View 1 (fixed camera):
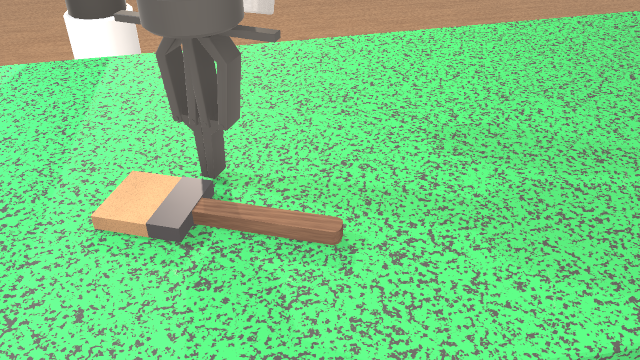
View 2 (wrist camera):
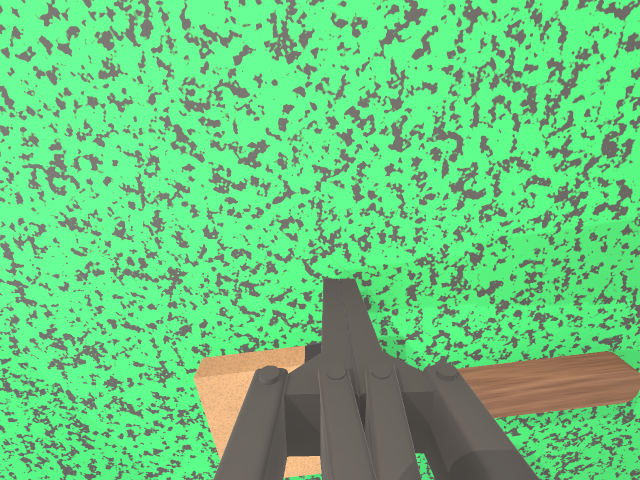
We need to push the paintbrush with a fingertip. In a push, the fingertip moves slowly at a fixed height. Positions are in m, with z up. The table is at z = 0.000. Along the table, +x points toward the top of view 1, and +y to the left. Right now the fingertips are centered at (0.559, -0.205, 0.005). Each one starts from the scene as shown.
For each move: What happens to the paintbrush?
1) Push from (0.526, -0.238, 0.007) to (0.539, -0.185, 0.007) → It slides, and turns counterclockwise by about 15° (seen from above).
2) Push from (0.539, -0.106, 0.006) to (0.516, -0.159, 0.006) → It slides along with almost no turn.
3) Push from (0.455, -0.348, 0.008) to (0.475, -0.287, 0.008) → It slides along with almost no turn.
